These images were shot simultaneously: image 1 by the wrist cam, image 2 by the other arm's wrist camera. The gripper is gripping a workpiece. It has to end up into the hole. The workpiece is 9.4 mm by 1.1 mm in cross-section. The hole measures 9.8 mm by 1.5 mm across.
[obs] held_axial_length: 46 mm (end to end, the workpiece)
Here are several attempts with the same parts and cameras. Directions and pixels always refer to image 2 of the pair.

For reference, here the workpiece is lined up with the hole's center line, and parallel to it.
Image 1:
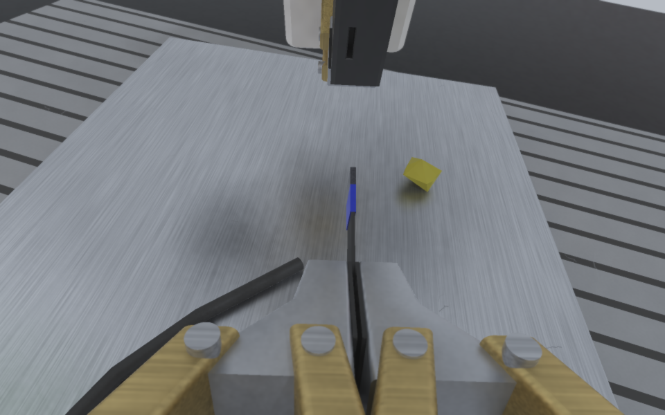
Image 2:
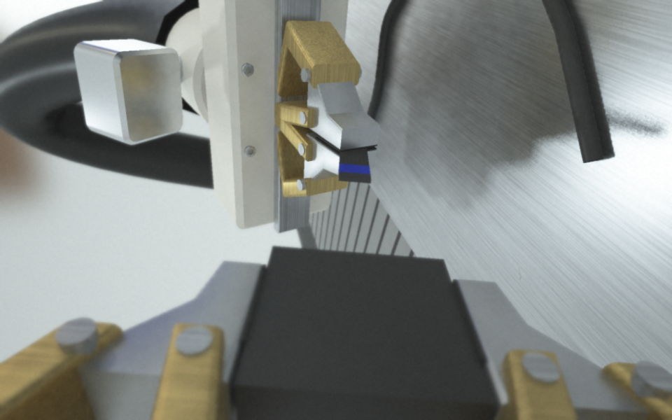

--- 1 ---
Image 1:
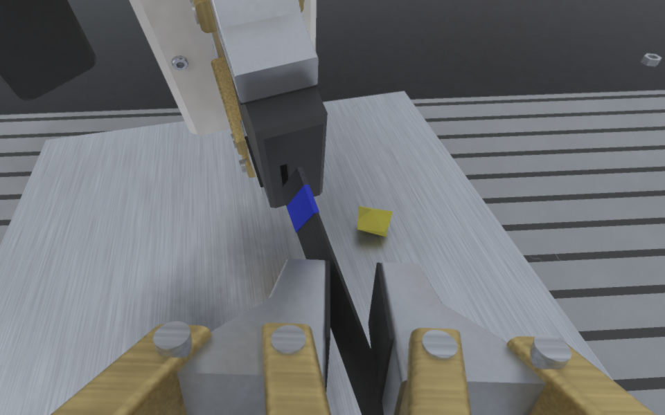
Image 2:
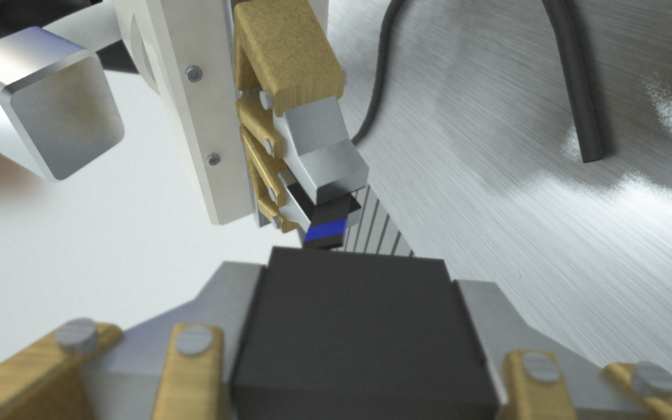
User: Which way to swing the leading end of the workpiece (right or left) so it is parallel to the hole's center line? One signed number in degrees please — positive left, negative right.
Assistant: -5
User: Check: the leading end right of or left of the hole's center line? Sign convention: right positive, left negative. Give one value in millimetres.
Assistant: -7.8
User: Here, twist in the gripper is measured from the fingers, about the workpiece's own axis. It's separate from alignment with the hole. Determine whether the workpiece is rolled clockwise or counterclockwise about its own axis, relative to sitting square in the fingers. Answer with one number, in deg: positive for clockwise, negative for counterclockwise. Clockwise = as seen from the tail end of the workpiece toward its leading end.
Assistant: 26
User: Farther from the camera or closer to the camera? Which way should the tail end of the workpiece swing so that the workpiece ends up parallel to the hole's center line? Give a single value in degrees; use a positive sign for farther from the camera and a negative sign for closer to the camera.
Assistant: -1
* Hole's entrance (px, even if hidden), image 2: (358, 267)
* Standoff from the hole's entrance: 5.3 mm

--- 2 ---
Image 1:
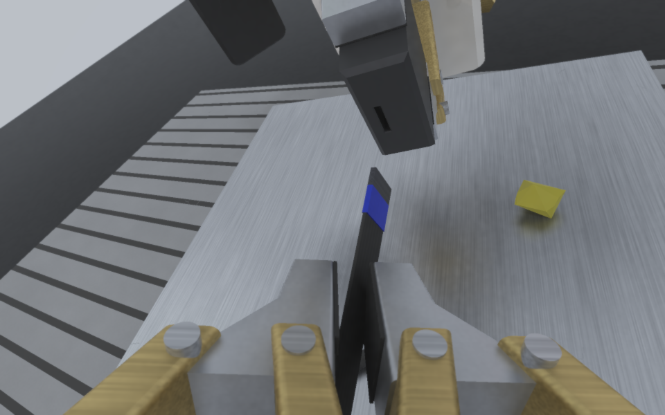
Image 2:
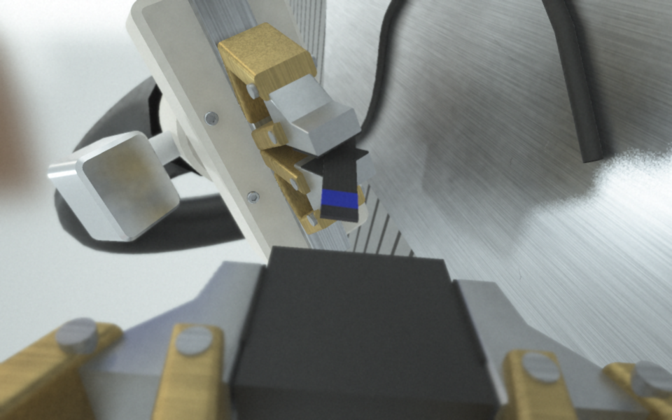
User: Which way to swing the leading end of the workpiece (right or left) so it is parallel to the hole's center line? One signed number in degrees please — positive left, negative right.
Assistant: 0
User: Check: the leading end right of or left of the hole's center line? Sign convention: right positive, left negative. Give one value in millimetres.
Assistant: -4.2
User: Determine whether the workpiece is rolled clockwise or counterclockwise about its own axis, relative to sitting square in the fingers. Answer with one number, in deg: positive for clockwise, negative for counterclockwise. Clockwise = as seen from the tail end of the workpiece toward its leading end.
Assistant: -30
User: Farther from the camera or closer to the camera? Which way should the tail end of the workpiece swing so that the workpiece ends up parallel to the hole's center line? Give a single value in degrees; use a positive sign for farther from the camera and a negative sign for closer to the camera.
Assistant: 11
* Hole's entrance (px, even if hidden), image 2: (358, 267)
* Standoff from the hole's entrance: 18.6 mm

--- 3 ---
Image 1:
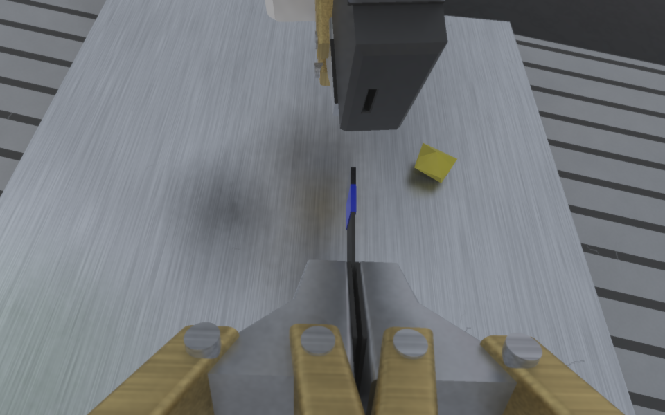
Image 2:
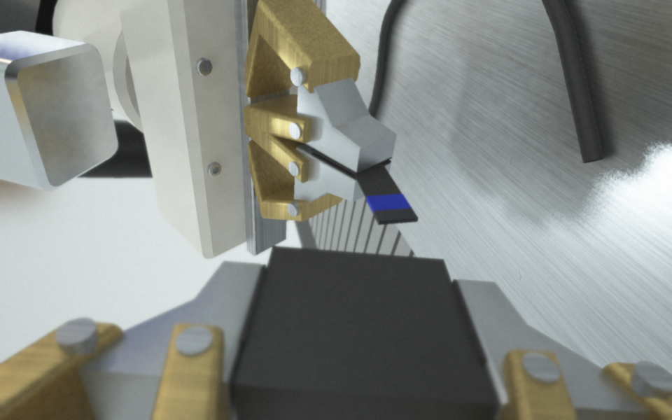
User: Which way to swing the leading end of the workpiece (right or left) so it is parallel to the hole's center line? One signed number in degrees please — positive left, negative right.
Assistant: 13
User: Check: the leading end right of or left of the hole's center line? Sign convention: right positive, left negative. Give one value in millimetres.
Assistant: 9.6
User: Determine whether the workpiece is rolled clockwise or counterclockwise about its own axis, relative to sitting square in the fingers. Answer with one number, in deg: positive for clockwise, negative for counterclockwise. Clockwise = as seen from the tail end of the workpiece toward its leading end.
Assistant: 1
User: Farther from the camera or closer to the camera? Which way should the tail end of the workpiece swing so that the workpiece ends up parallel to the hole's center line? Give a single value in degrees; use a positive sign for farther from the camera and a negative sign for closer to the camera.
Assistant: 9
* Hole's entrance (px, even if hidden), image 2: (358, 267)
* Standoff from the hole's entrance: 13.1 mm

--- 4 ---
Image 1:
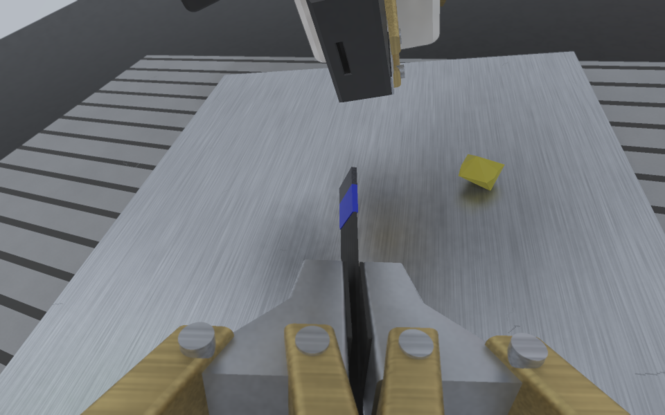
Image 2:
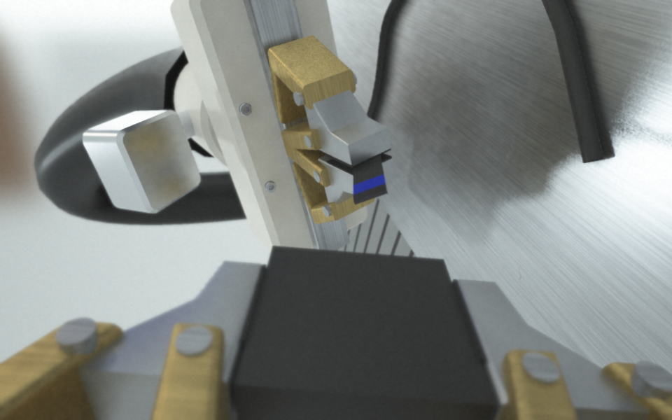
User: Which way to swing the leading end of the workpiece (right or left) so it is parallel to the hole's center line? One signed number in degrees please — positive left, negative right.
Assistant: 0
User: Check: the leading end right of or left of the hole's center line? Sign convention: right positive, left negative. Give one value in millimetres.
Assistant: 3.9
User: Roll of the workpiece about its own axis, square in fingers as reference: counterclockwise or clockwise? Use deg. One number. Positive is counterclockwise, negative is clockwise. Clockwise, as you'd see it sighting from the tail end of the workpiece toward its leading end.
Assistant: -11
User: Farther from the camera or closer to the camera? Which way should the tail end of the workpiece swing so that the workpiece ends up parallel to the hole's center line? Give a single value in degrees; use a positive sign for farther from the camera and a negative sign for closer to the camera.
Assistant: -1
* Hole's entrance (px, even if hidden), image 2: (358, 267)
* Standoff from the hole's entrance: 30.4 mm

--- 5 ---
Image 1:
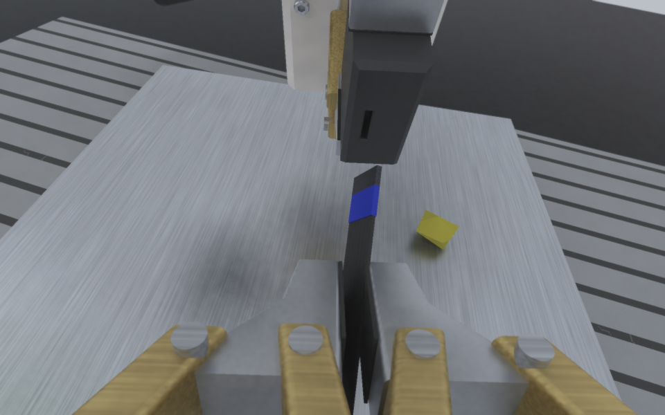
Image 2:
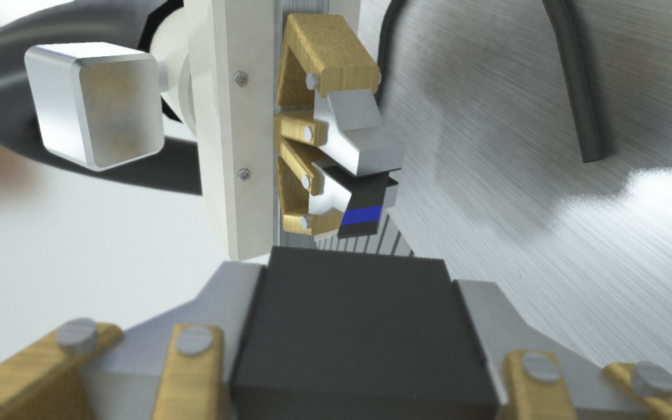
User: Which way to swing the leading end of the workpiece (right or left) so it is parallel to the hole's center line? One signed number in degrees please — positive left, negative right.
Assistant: -11
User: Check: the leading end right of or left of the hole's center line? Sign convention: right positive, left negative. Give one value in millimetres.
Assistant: -0.2
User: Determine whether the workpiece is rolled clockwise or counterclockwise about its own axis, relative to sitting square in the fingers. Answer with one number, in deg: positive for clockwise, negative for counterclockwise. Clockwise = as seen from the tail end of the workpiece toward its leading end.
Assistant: 22
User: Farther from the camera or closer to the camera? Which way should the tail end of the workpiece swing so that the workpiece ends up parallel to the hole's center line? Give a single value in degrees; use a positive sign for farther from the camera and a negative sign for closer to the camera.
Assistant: 5
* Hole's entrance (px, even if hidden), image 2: (358, 267)
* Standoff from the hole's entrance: 11.7 mm
